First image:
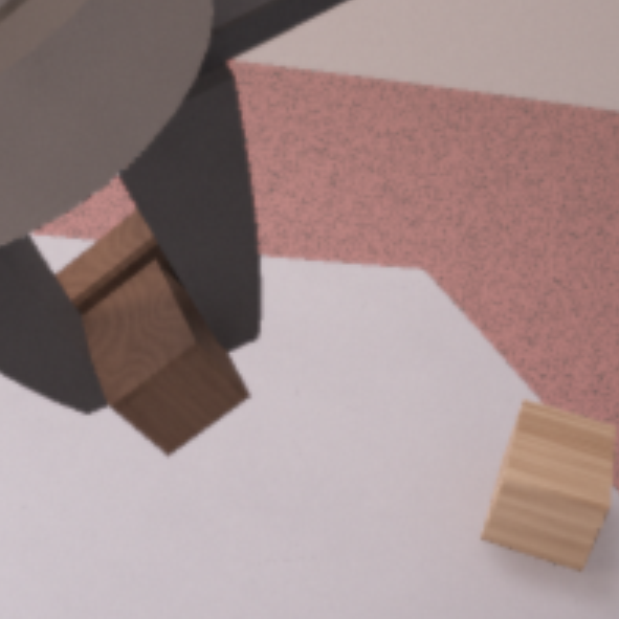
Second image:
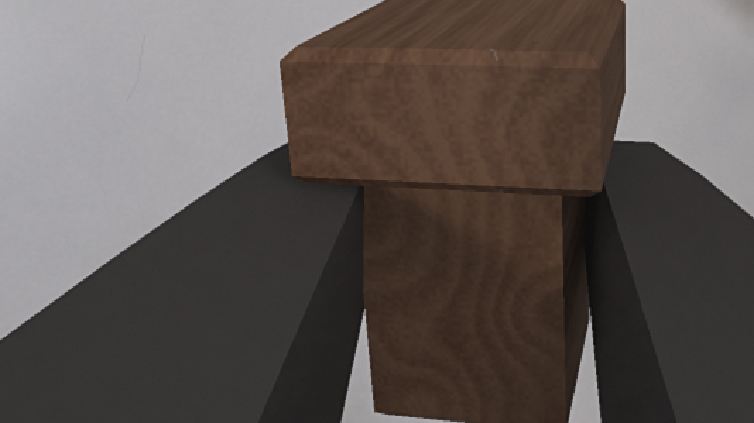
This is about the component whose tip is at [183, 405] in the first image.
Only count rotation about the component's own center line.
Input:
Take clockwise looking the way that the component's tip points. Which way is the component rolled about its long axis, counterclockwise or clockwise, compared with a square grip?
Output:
Clockwise
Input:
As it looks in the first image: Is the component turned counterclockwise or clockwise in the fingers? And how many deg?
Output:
Counterclockwise, 12 degrees
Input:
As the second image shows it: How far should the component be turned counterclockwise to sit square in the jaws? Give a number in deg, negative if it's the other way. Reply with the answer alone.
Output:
12
